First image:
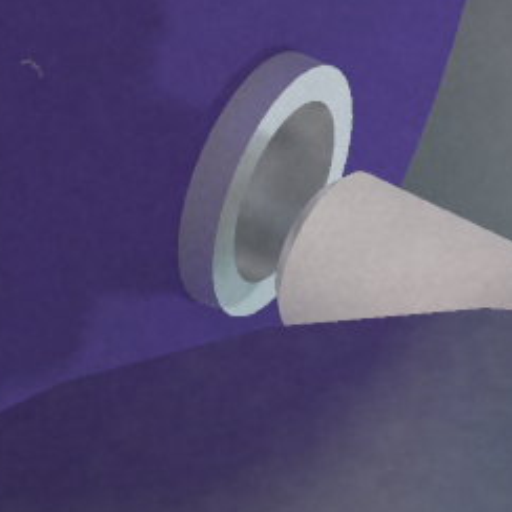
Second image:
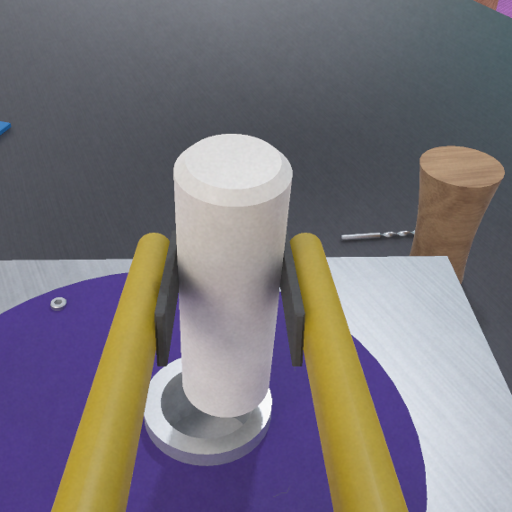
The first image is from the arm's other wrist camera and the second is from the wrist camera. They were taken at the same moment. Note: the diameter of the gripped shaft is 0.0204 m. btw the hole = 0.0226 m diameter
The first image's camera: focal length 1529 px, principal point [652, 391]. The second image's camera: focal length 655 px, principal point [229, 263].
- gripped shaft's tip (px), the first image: [316, 245]
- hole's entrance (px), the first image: [286, 193]
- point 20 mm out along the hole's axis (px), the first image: [440, 259]
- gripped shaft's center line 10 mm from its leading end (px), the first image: [389, 281]
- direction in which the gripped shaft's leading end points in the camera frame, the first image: [-0.88, -0.43, 0.19]
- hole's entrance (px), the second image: [207, 399]
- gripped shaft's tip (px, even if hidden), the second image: [225, 385]
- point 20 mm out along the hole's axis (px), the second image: [206, 341]
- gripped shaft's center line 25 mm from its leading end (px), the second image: [228, 314]
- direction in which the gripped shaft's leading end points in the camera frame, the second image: [-0.02, 0.73, 0.69]
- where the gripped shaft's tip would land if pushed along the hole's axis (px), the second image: [225, 400]
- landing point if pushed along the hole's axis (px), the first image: [275, 228]

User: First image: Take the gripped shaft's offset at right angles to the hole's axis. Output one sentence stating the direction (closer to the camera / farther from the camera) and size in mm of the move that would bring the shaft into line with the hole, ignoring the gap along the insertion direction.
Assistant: Move it 1 mm closer to the camera.

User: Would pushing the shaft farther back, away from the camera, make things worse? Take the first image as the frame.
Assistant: Yes

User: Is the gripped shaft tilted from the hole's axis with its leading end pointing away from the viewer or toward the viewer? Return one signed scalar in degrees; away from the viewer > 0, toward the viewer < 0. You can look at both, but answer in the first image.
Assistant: 4

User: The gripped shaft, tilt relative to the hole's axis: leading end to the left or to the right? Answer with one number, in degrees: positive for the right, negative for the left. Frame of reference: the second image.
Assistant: -1

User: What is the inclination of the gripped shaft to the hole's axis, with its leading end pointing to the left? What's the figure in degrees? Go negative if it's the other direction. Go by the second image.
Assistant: 1
